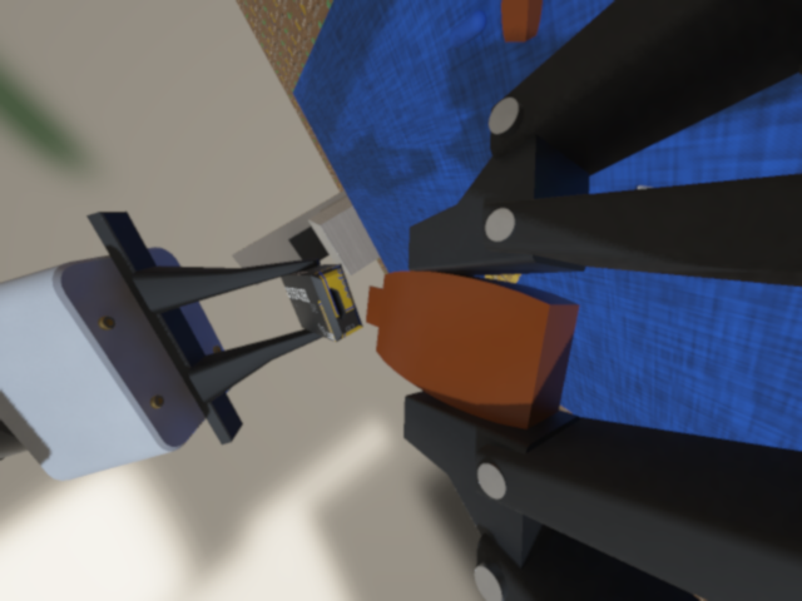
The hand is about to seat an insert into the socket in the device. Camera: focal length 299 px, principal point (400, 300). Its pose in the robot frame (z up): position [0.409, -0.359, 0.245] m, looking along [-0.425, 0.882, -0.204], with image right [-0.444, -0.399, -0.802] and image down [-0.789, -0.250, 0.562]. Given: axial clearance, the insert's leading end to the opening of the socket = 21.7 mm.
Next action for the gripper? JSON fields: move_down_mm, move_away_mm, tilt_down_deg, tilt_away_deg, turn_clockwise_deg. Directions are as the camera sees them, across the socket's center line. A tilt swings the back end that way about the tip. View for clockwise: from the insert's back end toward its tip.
{"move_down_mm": 1.5, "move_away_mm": 0.7, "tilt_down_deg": -5, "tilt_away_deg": -3, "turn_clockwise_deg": -24}
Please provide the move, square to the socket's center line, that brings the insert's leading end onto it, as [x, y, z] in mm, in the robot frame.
[-1.5, -0.2, 0.6]
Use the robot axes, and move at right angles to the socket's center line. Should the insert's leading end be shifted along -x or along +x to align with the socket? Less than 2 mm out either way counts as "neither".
neither
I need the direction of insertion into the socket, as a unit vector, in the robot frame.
[0.00, 0.96, 0.29]
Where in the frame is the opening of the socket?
(338, 303)
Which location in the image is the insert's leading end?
(369, 303)
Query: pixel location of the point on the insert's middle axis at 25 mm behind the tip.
(428, 322)
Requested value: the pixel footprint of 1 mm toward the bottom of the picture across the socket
2.8
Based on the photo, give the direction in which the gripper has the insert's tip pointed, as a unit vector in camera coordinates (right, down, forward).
[-0.64, -0.17, 0.75]
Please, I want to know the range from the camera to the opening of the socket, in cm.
11.0 cm
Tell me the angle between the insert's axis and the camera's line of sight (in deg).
36
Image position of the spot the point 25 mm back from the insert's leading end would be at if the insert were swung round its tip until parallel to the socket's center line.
(426, 313)
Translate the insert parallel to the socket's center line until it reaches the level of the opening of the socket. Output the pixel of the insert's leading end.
(337, 298)
